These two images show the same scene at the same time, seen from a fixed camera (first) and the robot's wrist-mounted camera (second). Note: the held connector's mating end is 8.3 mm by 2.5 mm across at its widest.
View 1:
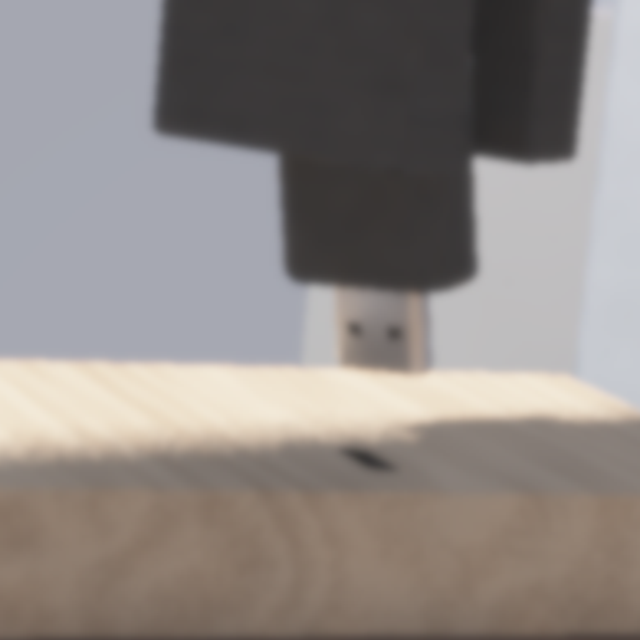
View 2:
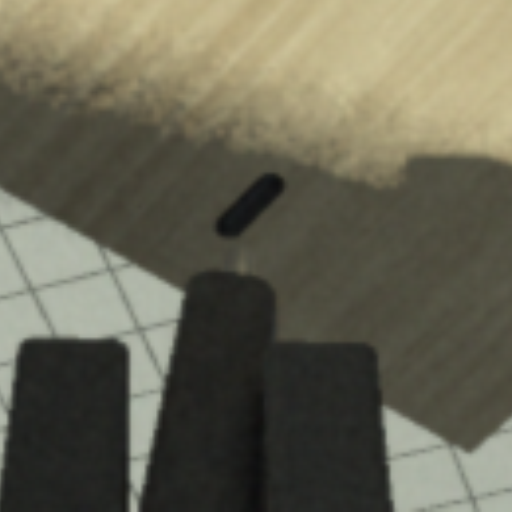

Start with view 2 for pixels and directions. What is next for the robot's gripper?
Swing the held connector's back end 7 degrees right and 5 degrees to the far side, pivoting on its tip. Twist it 36 degrees clockwise, as seen from its back end. Shift the held connector 0.9 mm right and 1.2 mm to the near side. Then guide it straight in.

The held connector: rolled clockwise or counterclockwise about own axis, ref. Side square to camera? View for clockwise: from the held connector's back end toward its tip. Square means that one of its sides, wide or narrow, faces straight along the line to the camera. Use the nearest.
counterclockwise
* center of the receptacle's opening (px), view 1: [368, 459]
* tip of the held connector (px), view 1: [385, 369]
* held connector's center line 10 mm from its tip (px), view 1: [379, 241]
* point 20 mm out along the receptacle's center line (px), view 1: [392, 204]
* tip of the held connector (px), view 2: [240, 283]
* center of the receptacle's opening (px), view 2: [249, 206]
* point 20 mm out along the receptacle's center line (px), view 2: [254, 400]
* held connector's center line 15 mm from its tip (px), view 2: [216, 425]
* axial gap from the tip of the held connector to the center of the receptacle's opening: 7.4 mm
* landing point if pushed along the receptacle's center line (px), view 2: [239, 217]
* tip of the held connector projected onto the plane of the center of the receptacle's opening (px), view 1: [376, 464]

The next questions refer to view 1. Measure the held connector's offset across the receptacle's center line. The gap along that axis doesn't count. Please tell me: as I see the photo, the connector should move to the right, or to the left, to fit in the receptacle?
To the left

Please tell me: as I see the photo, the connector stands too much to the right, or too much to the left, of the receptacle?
Too much to the right
